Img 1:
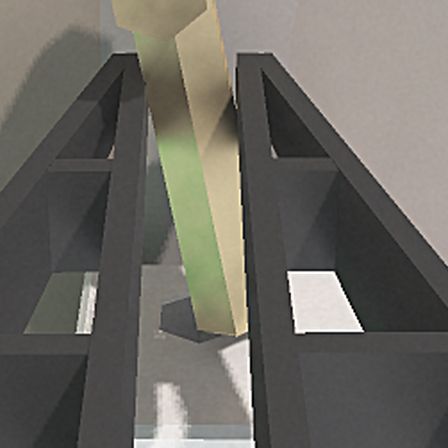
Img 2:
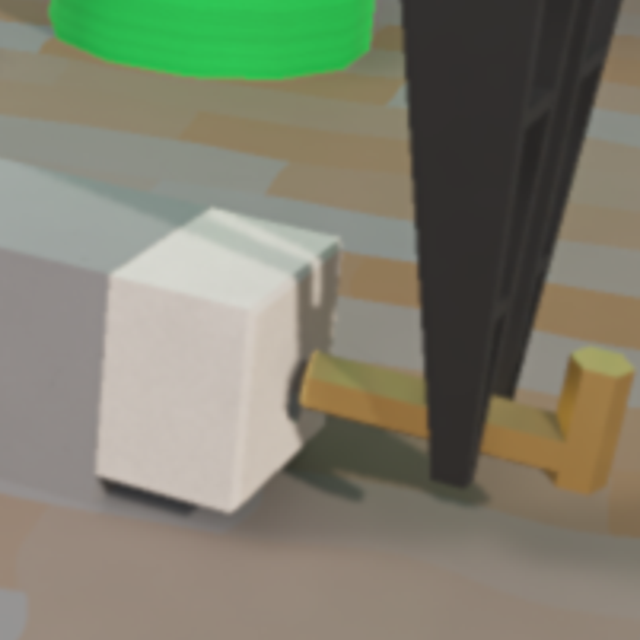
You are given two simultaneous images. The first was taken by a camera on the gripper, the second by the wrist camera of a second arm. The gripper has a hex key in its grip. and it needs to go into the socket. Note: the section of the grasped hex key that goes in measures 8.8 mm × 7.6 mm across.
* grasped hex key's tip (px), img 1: (236, 317)
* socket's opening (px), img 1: (199, 314)
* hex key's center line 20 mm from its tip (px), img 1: (198, 131)
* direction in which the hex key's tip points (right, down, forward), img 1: [0.19, 0.93, 0.33]
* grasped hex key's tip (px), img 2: (307, 379)
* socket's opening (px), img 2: (299, 391)
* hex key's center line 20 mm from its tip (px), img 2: (451, 416)
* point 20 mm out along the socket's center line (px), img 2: (436, 426)
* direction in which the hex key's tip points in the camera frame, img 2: [-0.96, -0.23, 0.17]
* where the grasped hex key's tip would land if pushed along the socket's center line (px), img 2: (291, 375)
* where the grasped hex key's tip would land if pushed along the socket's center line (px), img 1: (236, 336)
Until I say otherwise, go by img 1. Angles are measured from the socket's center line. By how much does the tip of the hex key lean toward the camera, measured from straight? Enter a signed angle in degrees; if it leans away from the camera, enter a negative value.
5.2°
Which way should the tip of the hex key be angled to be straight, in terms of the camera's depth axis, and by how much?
Away from the camera, 5.2°
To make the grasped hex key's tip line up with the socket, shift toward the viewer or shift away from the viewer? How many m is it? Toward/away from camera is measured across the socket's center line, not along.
0.004 m away
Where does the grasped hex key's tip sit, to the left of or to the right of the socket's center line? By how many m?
0.004 m right
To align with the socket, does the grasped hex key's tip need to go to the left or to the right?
left
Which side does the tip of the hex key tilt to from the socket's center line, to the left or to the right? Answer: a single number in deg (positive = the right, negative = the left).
10.8
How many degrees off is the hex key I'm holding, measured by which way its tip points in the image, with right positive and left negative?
10.8°
